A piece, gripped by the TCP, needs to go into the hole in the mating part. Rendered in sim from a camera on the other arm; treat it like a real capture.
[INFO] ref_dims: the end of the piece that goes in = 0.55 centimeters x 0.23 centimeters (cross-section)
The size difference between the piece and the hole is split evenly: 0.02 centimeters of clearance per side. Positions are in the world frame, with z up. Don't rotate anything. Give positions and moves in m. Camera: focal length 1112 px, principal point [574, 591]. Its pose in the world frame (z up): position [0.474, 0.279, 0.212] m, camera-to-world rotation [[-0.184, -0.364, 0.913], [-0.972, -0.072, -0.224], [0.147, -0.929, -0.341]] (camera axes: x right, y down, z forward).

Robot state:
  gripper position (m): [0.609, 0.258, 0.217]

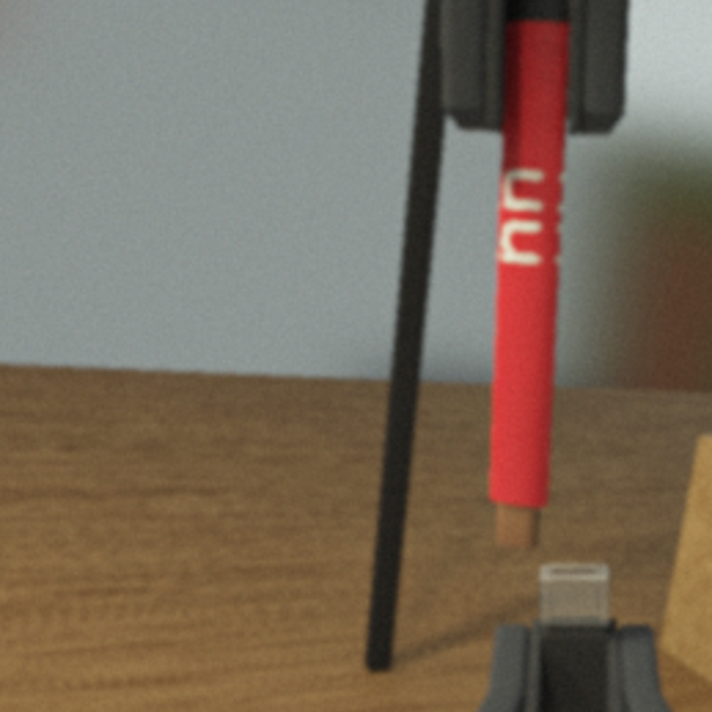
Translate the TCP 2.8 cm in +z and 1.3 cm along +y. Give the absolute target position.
[0.609, 0.271, 0.245]
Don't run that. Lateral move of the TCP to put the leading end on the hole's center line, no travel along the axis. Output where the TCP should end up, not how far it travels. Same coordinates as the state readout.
[0.610, 0.251, 0.218]
